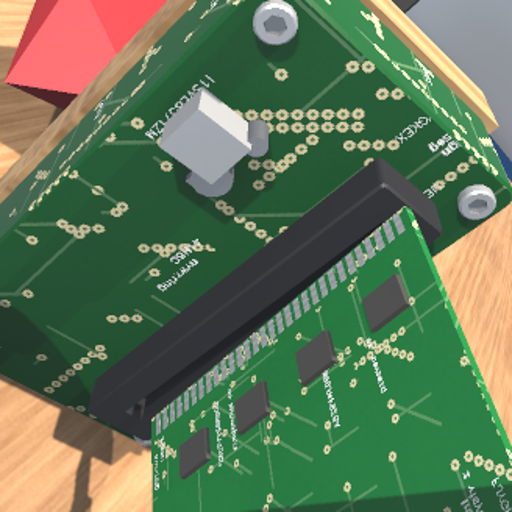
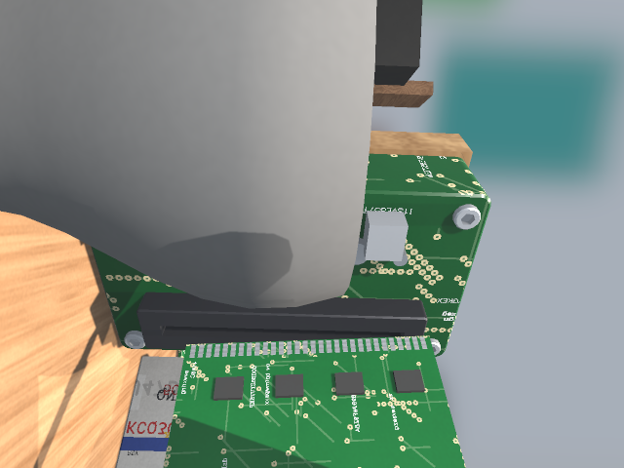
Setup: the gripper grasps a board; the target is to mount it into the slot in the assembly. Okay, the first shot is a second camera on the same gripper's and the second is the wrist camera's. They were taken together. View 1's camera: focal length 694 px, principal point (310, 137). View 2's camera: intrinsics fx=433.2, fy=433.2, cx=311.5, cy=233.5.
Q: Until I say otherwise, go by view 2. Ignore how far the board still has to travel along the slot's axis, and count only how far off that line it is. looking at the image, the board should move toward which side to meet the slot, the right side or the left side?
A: the left side

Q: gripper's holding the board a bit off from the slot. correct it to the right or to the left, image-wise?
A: to the left

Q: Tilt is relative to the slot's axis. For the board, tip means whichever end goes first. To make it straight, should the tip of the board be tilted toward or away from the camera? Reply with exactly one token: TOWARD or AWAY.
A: AWAY

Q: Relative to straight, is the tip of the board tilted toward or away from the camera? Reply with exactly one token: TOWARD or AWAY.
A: TOWARD

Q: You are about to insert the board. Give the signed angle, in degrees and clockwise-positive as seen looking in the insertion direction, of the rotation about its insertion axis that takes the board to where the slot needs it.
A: +2°

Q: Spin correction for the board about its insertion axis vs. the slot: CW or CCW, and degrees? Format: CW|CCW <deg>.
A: CW 2

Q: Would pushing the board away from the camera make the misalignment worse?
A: No

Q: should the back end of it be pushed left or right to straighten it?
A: left
